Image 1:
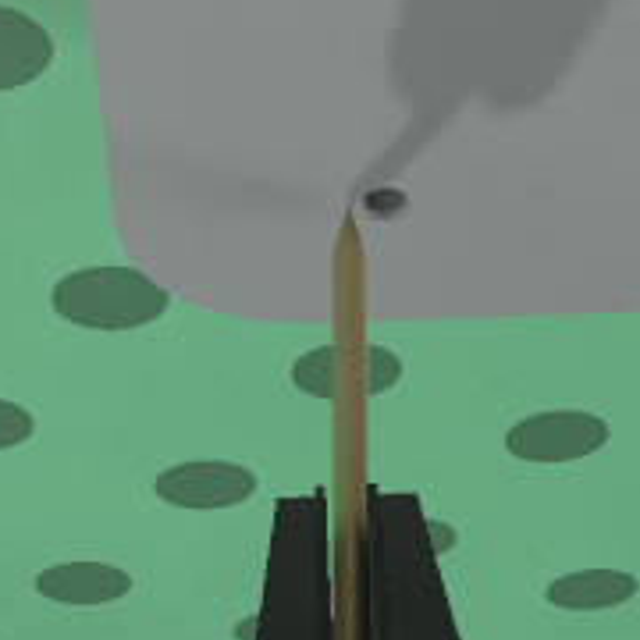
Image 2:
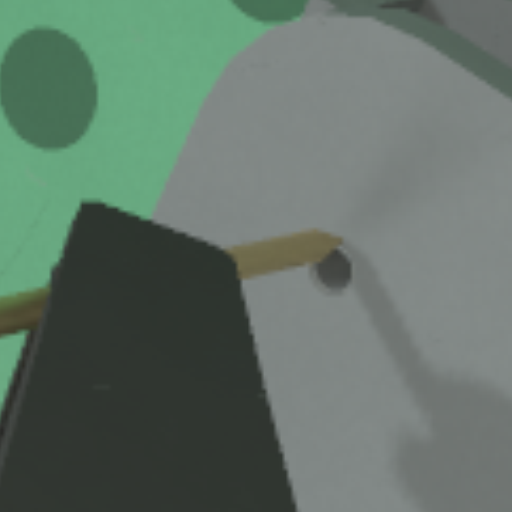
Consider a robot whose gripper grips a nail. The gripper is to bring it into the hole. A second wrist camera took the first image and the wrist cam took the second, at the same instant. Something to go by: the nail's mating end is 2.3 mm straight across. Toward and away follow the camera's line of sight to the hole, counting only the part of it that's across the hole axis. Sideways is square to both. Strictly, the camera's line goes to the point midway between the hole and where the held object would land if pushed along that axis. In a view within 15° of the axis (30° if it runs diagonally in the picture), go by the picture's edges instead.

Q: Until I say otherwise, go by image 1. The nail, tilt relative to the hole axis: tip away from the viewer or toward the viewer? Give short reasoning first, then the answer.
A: If it were straight, the nail would be seen about 55° from end-on
It's seen about 59° from end-on
Its back end leans 59 - 55 = 4° away from the viewer, so its tip points toward the viewer
Final answer: toward
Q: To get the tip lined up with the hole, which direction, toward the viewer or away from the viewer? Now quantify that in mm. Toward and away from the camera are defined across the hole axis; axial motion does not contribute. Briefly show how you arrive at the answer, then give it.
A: Image 1: tip at (348,210), hole at (384,204)
Image 2: tip at (340,239), hole at (331,270)
Let g be the gap along the axis, d the offset away from image 1's camera, and s the offset to the right in image 1
s ≈ -2.5 mm
In image 1 it looks 0.2 mm out along the axis: 0.82 g + 0.57 d + 0.01 s = 0.2
In image 2 it looks -1.7 mm across the axis (down is positive): -0.77 d + 0.64 s = -1.7
Solving: g = 0.2 mm, d = 0.1 mm
Final answer: 0.1 mm toward
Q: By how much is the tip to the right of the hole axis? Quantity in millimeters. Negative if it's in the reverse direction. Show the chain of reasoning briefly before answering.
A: Tip at (348,210), hole at (384,204)
Gap along the axis ≈ 0.2 mm
Pushed straight in, it lands at (348,208)
Its miss has a component of 36.6 px to the left
Scale that way ≈ 14.86 px/mm
Offset = 36.6 / 14.86 = 2.5 mm
Final answer: -2.5
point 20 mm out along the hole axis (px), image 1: (406,479)
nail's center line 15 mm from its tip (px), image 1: (350,419)
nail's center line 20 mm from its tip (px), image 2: (177,277)
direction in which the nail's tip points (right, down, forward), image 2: [0.56, 0.07, 0.82]
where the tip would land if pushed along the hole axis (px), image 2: (342,239)
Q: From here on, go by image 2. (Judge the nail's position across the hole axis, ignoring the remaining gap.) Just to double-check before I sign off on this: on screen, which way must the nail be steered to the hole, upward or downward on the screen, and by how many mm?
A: Downward, 1.7 mm
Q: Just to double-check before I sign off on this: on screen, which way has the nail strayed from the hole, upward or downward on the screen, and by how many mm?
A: Upward, 1.7 mm
